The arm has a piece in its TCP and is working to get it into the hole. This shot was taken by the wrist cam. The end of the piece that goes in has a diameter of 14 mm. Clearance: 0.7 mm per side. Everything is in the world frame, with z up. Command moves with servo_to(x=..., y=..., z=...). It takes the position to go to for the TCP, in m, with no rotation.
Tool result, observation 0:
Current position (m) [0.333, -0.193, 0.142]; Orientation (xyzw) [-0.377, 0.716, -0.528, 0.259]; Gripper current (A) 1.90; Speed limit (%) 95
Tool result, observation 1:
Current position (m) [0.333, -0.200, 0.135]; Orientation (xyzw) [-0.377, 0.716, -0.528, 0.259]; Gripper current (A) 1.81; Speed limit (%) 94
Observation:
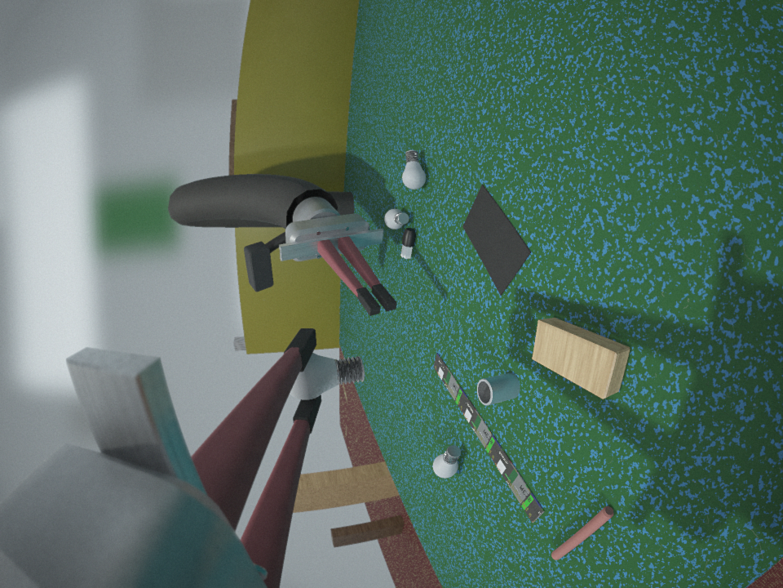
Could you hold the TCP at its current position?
servo_to(x=0.333, y=-0.200, z=0.135)
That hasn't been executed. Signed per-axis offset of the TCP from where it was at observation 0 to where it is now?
[0.000, -0.007, -0.007]
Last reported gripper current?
1.81 A
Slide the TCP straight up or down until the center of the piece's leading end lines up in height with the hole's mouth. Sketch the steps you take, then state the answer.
Now at [0.333, -0.200, 0.135]
Move by [0.000, 0.000, -0.085]
x: 0.333 + 0.000 = 0.333
y: -0.200 + 0.000 = -0.200
z: 0.135 - 0.085 = 0.050
Answer: servo_to(x=0.333, y=-0.200, z=0.050)
